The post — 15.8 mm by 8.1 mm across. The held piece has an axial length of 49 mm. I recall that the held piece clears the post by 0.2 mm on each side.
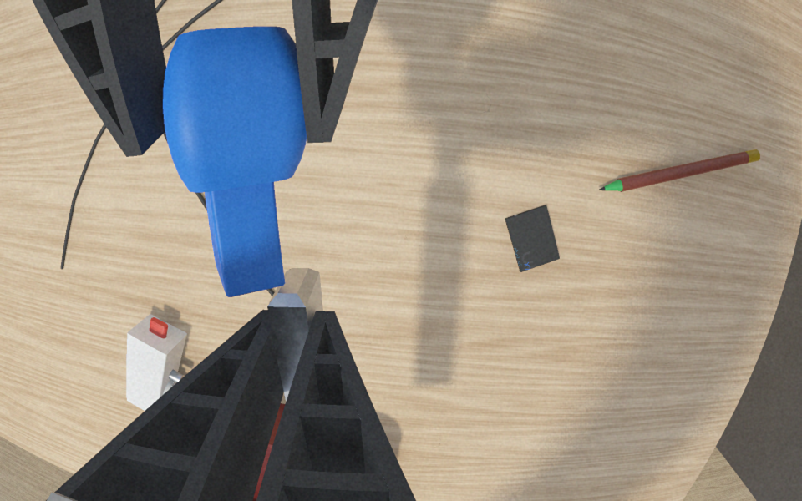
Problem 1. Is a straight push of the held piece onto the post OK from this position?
Not yet. Tilt the held piece's back end 3.3° toward the camera, pivoting on its leading end. Twist it 30.2° clockwise, as seen from its back end. Move the held piece 10 mm right and 4 mm toward the camera. Then push it straight on.
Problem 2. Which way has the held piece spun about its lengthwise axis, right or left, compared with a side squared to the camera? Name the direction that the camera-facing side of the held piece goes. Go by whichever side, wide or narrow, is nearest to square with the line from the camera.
right
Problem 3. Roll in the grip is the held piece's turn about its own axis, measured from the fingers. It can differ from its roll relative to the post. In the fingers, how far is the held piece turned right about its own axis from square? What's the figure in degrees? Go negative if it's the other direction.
30.2
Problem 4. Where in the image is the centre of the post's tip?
[293, 279]
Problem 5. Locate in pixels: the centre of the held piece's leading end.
[247, 274]
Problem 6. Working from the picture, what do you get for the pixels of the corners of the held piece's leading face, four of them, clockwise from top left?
[215, 265], [264, 255], [286, 285], [227, 298]
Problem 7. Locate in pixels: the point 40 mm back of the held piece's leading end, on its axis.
[227, 86]
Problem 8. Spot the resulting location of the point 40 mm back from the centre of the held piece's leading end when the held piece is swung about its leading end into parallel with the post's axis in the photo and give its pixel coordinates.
[226, 86]
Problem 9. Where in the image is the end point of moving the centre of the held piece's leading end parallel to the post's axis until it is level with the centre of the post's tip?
[248, 279]
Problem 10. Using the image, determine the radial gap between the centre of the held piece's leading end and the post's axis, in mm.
10 mm
